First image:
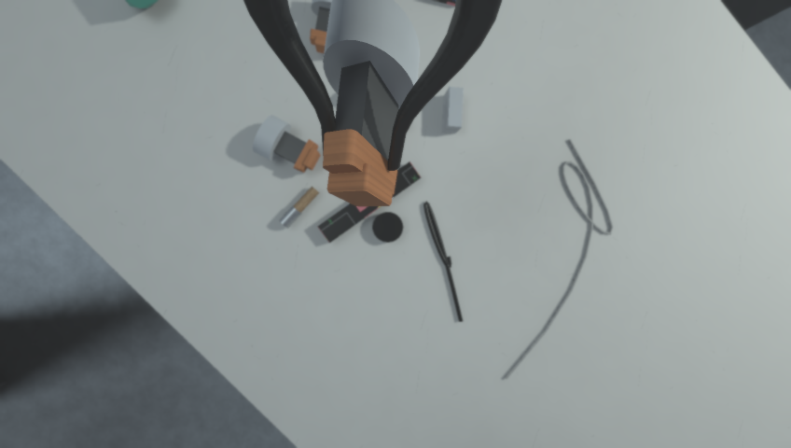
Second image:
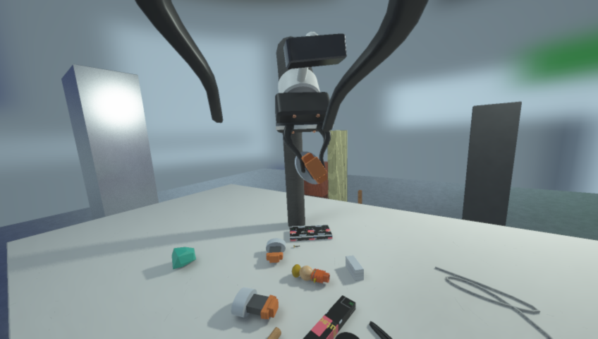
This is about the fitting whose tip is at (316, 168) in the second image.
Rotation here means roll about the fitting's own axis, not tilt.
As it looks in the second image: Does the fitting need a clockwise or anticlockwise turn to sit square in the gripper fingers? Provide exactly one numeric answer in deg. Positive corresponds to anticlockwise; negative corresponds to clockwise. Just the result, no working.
-30
